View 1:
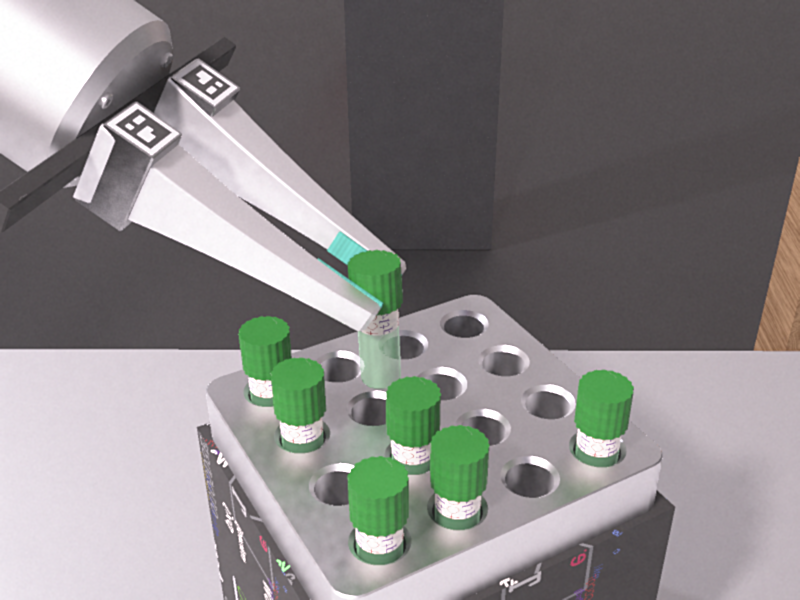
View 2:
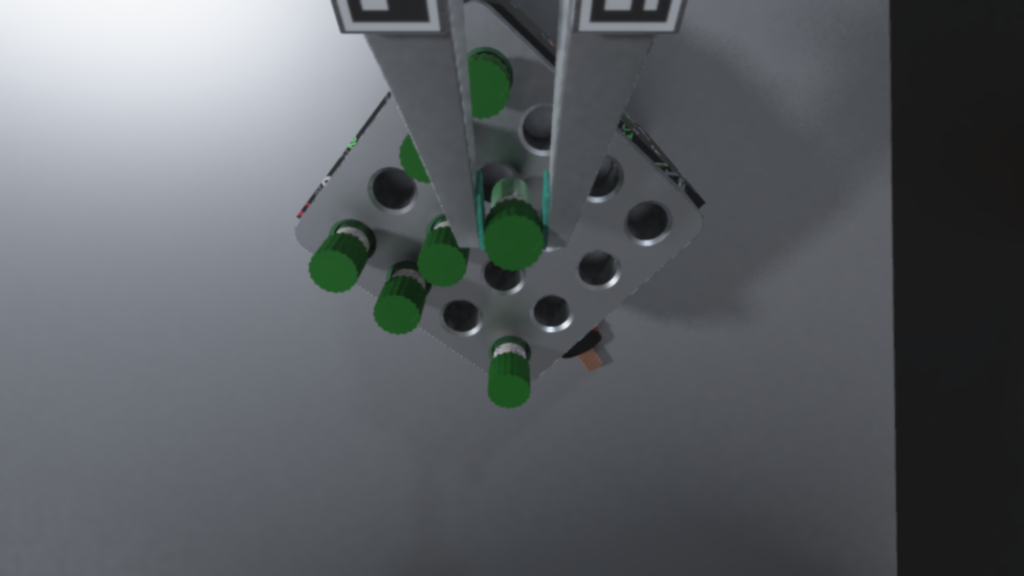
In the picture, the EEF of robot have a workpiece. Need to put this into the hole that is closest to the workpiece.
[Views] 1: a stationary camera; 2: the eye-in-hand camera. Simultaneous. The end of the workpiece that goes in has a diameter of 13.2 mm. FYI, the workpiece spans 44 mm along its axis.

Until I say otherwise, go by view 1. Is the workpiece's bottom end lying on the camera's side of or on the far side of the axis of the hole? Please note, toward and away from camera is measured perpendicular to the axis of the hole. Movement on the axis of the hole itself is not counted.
Far side
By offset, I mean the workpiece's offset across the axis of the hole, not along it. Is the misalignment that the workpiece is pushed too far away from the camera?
Yes
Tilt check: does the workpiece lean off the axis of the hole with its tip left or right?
Right
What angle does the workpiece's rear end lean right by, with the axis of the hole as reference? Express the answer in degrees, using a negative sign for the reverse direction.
-1.9
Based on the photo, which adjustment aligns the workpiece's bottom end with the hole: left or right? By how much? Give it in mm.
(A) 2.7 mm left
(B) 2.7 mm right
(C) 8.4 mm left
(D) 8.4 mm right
A
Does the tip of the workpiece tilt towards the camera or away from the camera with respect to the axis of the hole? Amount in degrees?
Towards, 2.6°
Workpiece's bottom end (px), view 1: (381, 378)
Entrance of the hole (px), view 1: (373, 408)
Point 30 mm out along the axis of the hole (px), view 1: (371, 334)
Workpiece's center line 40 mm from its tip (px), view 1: (374, 273)
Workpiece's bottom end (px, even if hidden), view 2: (511, 195)
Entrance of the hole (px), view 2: (495, 185)
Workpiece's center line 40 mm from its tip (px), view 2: (513, 238)
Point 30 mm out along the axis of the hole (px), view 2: (491, 217)
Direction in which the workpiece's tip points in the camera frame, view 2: [-0.03, -0.43, 0.90]
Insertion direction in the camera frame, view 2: [0.00, -0.48, 0.88]
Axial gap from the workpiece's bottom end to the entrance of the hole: 8.3 mm
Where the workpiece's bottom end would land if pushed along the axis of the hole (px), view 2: (511, 187)
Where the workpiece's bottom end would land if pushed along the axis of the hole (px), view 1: (381, 398)
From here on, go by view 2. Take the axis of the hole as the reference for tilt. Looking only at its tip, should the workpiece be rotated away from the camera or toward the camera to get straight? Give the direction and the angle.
Toward the camera, 2.8°
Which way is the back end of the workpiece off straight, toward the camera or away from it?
Toward the camera, by 2.8°.
